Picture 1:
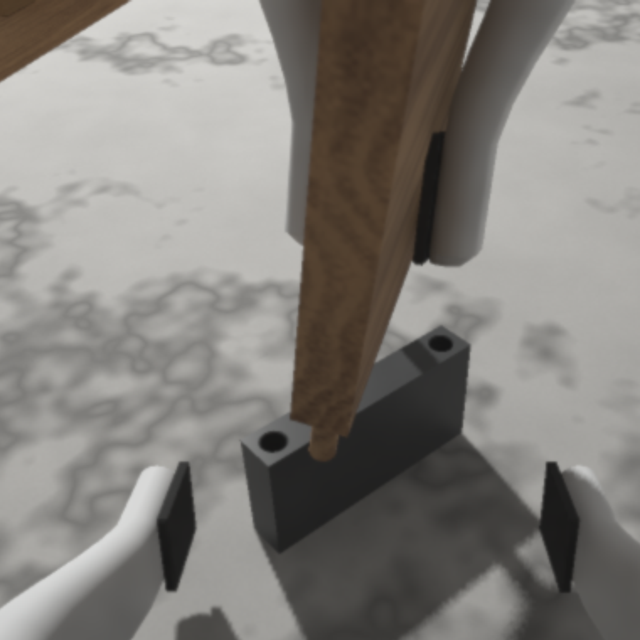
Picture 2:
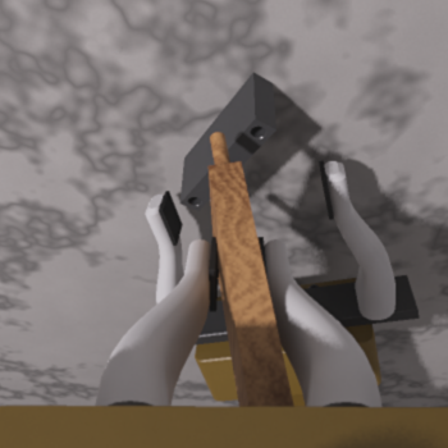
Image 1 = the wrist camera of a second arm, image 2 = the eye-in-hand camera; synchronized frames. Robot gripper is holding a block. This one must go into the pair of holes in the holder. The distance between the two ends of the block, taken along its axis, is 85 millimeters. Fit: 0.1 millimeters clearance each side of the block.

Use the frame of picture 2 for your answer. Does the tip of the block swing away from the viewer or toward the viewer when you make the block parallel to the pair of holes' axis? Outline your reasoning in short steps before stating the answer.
If it were straight, the block would be seen about 47° from end-on
It's seen about 55° from end-on
Its back end leans 55 - 47 = 8° away from the viewer, so its tip points toward the viewer
=> away

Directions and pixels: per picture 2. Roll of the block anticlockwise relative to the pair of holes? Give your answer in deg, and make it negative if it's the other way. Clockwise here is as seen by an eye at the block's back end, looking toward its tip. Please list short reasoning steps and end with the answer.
Across its tip, its midline runs from [212, 175] to [225, 173]
Matched to the pair of holes, that would run from [213, 173] to [224, 176]
So it's rolled about 34° anticlockwise
=> +34

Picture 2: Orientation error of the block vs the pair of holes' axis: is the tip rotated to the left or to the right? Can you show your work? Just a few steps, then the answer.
Tip at [218, 174]
50 mm back along its center line: [244, 313]
If it were straight, that would be at [214, 305]
The difference has a component of 30.5 px to the right
At about 3.5 px/mm, that's 30.5 / 3.5 = 8.7 mm
Its back end leans asin(8.7 / 50) = 10° that way, so its tip points to the left
=> left

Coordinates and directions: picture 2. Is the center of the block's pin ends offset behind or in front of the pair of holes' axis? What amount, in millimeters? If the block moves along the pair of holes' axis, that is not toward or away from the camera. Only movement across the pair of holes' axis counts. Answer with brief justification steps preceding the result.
Picture 2: tip at [218, 174], pair of holes at [224, 169]
Picture 1: tip at [356, 364], pair of holes at [362, 389]
Let g be the gap along the axis, d the offset away from picture 2's camera, and s the offset to the right in picture 2
s ≈ -1.8 mm
In picture 2 it looks 1.7 mm out along the axis: 0.72 g + 0.69 d + 0.01 s = 1.7
In picture 1 it looks 4.8 mm out along the axis: 0.74 g - 0.63 d - 0.22 s = 4.8
Solving: g = 4.3 mm, d = -2.0 mm
=> in front, 2.0 mm

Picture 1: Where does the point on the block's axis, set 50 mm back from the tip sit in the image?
[394, 142]

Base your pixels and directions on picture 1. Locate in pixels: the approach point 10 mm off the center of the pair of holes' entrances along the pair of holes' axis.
[361, 348]

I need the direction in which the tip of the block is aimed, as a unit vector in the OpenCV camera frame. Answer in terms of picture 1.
[-0.11, 0.59, 0.80]

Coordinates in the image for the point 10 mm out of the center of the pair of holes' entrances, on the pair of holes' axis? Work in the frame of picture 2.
[223, 191]

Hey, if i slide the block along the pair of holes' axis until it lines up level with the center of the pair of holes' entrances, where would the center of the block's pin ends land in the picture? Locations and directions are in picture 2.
[219, 165]

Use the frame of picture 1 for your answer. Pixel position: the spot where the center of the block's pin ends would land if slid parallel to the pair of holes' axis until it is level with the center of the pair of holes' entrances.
[356, 381]

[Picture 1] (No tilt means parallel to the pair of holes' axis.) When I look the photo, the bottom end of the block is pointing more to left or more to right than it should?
left
